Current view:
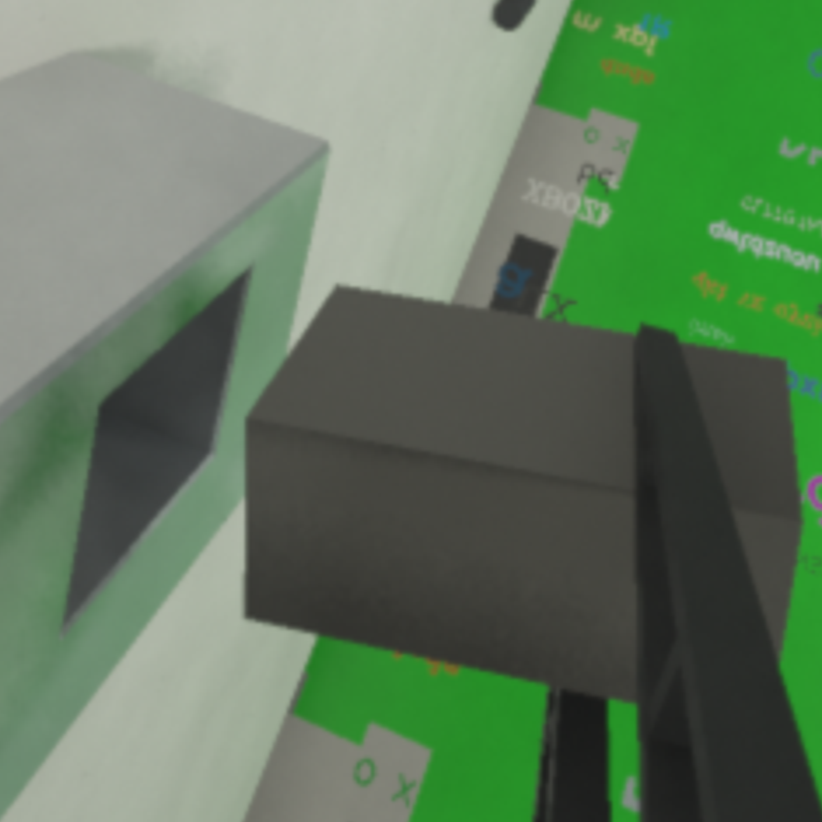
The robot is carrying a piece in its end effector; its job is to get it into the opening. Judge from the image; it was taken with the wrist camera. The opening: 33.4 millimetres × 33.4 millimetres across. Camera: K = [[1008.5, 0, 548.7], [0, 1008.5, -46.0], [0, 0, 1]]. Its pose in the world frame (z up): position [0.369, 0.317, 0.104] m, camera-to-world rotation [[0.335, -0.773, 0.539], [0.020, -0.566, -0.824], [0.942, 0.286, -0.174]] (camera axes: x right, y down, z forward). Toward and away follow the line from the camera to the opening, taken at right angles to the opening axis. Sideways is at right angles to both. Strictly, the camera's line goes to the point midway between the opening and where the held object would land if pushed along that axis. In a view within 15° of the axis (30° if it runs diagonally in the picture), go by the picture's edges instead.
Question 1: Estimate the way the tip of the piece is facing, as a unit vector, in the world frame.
[-0.17, -0.07, -0.98]

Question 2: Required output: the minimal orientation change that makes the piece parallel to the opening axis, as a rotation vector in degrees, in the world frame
[4, -10, 0]

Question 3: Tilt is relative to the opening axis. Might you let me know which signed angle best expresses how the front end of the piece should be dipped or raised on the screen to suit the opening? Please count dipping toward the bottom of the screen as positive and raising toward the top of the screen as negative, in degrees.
-9.8°

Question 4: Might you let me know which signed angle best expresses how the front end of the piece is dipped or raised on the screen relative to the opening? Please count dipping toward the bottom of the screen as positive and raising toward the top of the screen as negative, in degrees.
+9.8°

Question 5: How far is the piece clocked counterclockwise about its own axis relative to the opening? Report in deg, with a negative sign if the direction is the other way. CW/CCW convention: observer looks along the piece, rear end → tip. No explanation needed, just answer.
+1.9

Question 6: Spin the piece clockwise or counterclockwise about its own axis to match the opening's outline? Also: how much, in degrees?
clockwise, 1.9°

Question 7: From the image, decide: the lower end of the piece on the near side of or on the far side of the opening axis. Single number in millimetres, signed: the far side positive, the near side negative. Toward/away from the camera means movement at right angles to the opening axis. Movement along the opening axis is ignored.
+1.6
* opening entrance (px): (166, 433)
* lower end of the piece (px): (293, 438)
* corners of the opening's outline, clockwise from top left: (102, 404), (251, 266), (213, 455), (63, 634)
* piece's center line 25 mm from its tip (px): (473, 472)
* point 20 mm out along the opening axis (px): (300, 490)
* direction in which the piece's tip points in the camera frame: [-0.98, -0.11, 0.14]
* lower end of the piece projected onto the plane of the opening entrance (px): (189, 395)
